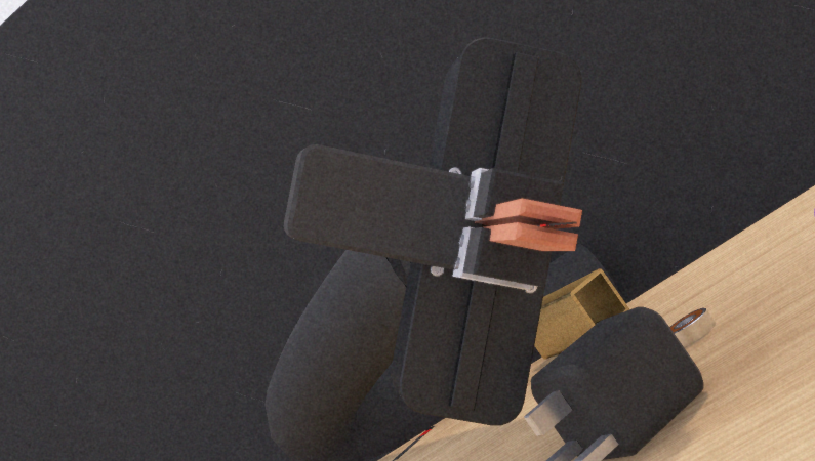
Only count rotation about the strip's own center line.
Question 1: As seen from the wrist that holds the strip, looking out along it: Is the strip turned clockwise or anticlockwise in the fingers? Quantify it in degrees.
15 deg clockwise
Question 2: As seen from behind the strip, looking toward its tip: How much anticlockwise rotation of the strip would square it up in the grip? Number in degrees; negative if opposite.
15
